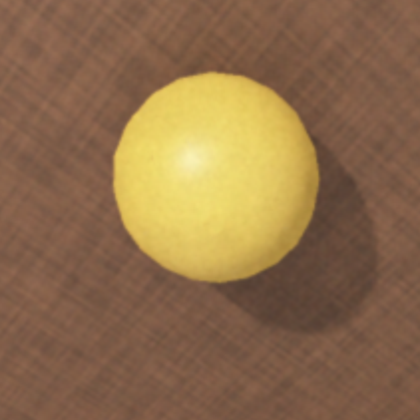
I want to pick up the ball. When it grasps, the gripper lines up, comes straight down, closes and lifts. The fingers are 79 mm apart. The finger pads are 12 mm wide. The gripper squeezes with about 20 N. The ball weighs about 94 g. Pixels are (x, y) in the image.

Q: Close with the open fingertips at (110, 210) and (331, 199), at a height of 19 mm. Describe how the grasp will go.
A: It's held firmly, and lifts cleanly.
